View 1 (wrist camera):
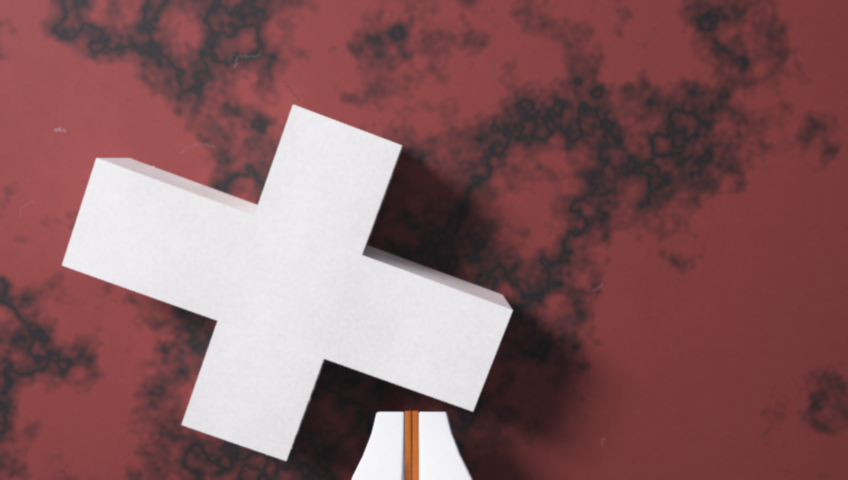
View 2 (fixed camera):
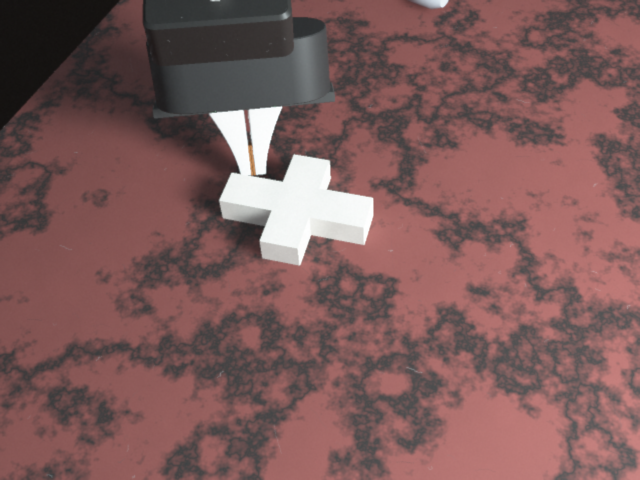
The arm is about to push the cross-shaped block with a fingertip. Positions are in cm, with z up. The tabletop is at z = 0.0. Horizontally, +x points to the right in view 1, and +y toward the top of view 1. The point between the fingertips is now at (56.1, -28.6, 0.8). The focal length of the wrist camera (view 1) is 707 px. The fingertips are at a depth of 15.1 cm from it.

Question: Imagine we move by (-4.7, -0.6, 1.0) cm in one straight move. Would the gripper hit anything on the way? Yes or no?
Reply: Yes

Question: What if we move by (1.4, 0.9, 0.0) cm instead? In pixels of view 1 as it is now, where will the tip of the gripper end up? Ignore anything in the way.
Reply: (479, 379)
